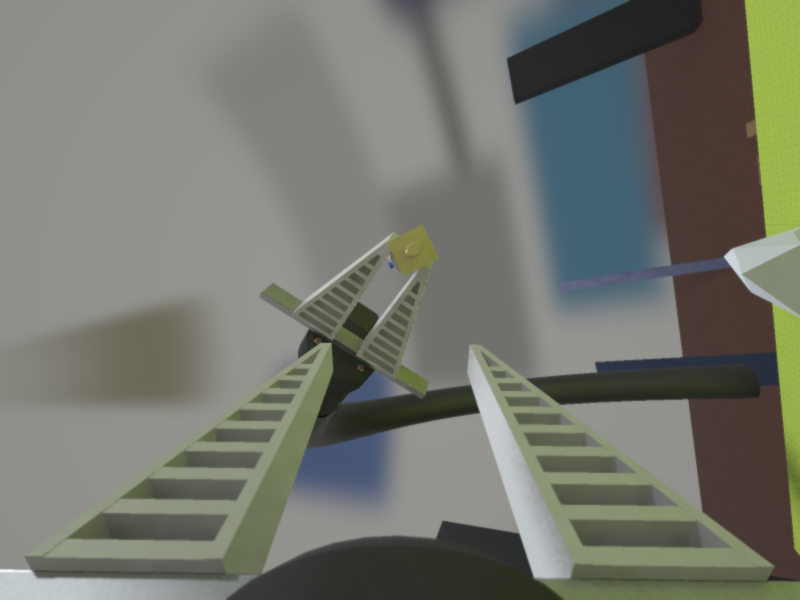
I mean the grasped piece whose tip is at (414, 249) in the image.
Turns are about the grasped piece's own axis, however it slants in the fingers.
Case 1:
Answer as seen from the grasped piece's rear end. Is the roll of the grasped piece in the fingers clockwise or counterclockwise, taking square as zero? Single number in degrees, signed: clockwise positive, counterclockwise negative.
-29

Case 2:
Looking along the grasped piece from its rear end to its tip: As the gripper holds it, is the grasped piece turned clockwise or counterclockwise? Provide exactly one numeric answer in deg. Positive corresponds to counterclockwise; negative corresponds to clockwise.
29

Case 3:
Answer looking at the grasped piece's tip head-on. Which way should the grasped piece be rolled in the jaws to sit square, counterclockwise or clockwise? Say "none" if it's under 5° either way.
Counterclockwise

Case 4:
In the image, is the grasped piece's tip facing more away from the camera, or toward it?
Toward

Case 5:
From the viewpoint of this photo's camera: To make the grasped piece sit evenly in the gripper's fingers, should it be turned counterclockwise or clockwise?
Counterclockwise
